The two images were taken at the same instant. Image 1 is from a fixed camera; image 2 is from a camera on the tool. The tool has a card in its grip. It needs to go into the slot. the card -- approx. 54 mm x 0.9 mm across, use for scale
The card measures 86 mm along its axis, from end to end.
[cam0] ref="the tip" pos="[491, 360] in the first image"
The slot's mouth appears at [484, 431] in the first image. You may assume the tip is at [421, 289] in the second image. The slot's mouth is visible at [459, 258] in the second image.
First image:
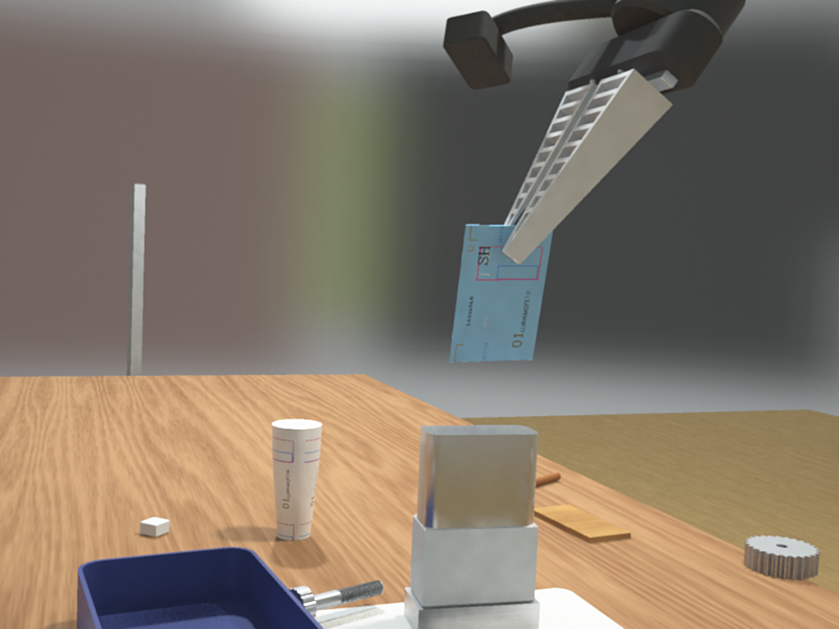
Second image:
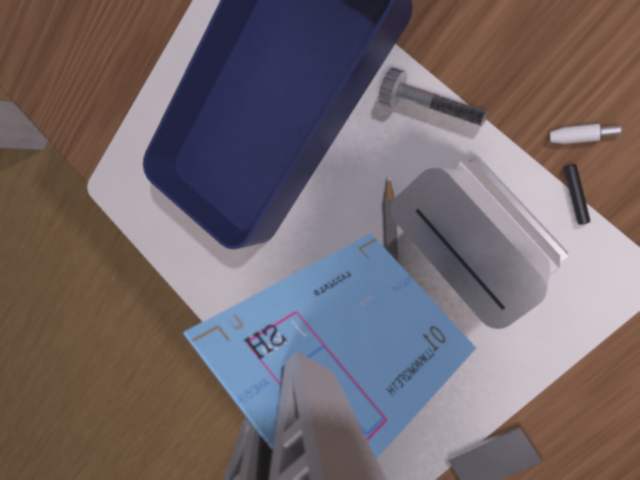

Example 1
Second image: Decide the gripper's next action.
Tilt the card's back end 14 degrees right and 12 degrees toward the top of the picture, pivoting on its tip. Twist it 3 degrees clockwise, as seen from its back end. Move the card 5 mm right and 5 mm toward the top of the picture. Then push it straight in.
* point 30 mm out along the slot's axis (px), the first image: [486, 383]
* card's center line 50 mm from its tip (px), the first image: [502, 284]
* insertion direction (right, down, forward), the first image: [-0.04, 1.00, 0.07]
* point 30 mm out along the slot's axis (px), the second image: [444, 269]
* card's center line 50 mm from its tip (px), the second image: [338, 352]
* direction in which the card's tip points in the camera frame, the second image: [0.61, -0.30, 0.73]
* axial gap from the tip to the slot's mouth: 45 mm
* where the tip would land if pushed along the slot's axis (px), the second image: [446, 268]
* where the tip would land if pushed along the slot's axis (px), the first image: [487, 433]
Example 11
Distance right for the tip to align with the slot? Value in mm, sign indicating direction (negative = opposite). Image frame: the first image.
-2
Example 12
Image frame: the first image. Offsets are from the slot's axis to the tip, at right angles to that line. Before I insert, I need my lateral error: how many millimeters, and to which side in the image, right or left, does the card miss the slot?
2 mm, right
